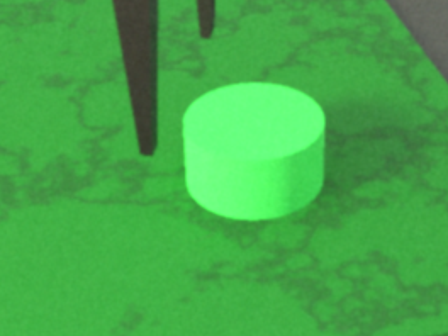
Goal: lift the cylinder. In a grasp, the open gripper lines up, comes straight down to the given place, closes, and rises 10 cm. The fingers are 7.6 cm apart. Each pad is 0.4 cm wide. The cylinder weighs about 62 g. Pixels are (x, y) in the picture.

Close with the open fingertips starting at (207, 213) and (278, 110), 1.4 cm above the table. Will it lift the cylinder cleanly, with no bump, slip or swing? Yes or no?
Yes
